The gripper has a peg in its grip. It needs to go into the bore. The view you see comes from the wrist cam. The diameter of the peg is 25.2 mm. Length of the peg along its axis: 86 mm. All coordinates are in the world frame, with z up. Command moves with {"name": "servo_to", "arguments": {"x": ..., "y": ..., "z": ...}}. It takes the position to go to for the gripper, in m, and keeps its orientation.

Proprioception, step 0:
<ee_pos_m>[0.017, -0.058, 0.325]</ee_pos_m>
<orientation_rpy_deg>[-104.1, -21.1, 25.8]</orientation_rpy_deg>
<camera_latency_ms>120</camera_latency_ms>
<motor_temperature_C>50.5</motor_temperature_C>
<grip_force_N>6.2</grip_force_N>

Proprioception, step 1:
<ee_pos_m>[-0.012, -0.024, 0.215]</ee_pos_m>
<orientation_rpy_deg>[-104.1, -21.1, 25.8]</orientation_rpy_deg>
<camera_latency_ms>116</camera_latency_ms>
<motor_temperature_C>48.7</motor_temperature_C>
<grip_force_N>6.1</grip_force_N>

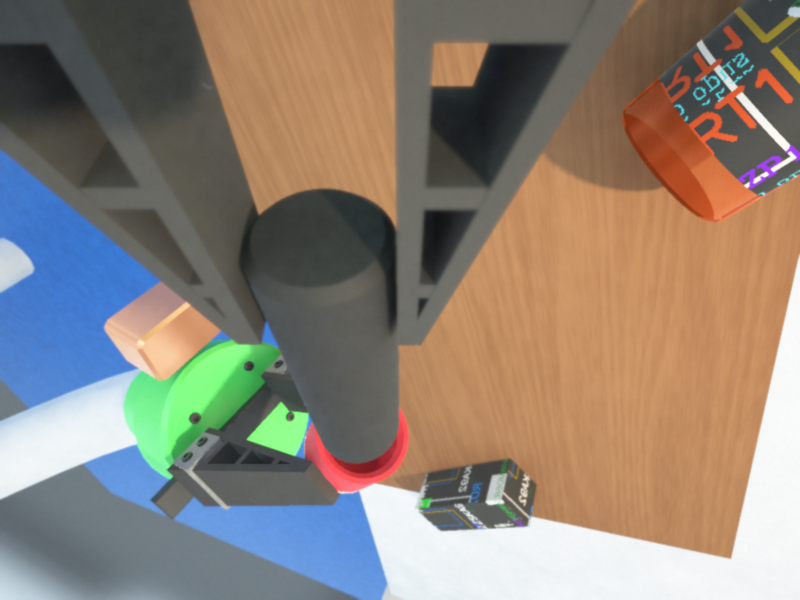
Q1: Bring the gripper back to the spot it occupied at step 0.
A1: {"name": "servo_to", "arguments": {"x": 0.017, "y": -0.058, "z": 0.325}}
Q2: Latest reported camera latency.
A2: 116 ms
